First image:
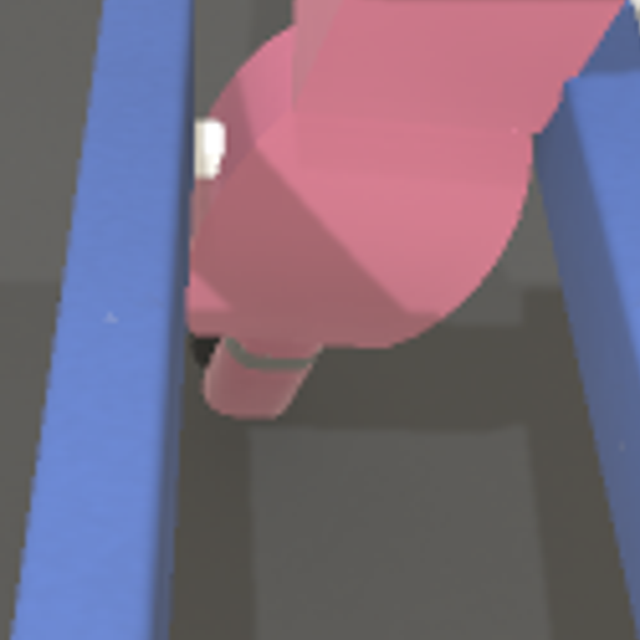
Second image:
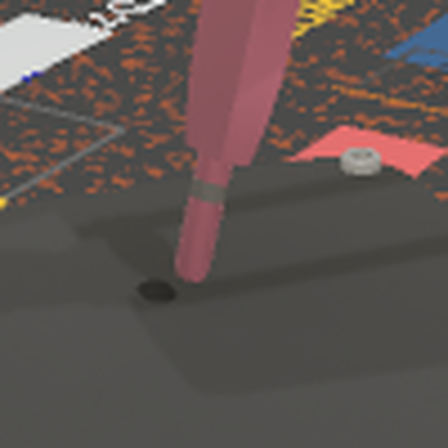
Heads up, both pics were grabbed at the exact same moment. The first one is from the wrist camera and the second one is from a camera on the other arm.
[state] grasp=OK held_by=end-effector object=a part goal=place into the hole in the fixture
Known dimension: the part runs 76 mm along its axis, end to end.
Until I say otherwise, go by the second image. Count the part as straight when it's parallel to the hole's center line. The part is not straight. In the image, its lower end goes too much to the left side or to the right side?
left

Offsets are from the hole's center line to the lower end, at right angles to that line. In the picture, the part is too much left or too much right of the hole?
Too much right

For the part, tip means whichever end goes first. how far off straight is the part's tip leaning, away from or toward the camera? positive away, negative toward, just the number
-15°

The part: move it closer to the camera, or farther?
Closer
